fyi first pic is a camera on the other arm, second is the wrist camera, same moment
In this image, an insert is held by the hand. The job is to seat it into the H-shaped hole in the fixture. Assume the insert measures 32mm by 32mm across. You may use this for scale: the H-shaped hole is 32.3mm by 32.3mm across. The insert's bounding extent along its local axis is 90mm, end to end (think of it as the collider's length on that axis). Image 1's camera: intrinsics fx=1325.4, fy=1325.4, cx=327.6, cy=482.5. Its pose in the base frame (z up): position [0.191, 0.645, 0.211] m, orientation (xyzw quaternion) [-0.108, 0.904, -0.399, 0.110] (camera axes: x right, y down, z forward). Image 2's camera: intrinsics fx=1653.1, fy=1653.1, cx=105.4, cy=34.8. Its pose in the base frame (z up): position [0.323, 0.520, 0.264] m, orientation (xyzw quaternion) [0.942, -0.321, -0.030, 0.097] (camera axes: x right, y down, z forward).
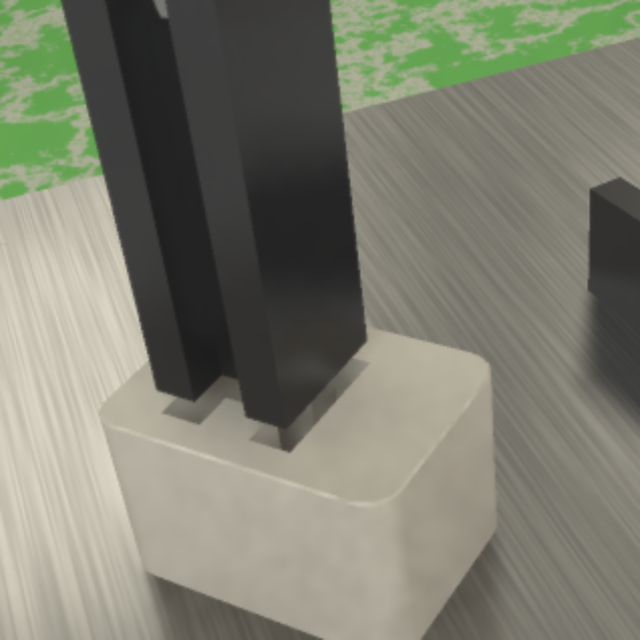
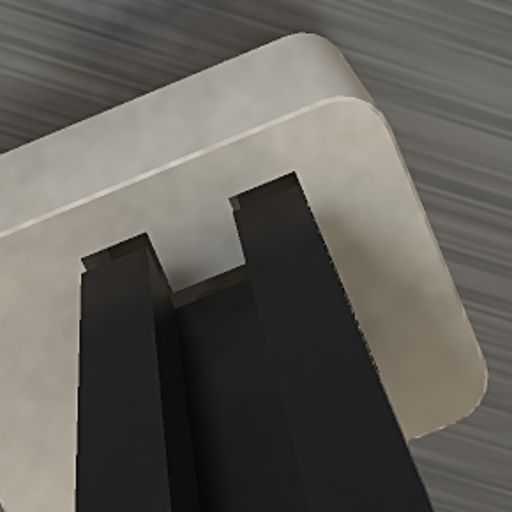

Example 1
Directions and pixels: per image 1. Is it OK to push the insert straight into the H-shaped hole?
Yes. It's lined up and straight, so slide it straight in.
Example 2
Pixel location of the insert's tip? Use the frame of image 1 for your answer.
(262, 365)
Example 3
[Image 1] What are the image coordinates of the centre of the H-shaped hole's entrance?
(266, 387)
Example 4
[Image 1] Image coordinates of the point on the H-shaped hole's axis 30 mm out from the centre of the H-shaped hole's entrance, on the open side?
(244, 266)
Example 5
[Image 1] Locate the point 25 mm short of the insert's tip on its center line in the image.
(244, 262)
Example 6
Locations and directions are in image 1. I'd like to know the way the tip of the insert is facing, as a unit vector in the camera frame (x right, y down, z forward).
[0.11, 0.75, 0.66]
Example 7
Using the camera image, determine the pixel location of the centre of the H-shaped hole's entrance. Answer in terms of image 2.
(231, 315)
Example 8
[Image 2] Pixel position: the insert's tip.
(234, 331)
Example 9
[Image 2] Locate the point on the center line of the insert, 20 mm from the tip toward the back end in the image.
(247, 392)
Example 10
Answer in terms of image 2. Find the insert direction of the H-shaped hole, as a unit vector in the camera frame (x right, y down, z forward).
[0.00, -0.20, 0.98]
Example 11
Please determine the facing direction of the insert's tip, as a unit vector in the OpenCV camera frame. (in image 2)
[-0.01, -0.20, 0.98]
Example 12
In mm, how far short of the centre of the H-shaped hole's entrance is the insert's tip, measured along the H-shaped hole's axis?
5.8 mm
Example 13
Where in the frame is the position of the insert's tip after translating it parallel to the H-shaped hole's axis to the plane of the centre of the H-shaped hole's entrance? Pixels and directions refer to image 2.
(231, 316)
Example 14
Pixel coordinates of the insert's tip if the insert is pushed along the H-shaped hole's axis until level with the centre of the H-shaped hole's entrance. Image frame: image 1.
(266, 387)
